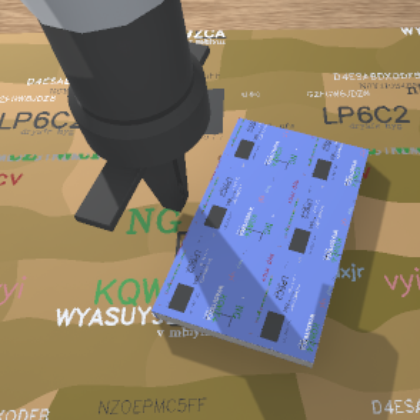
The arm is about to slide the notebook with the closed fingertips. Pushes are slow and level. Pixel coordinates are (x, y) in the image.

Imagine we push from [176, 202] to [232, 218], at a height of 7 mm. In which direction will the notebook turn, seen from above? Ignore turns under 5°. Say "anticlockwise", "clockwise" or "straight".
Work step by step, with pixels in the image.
In the image, it goes mostly right.
The center of mass is at [270, 227].
The push's line passes through the center of mass.
Pushing right, through the center of mass, slides it with almost no turn.
Answer: straight
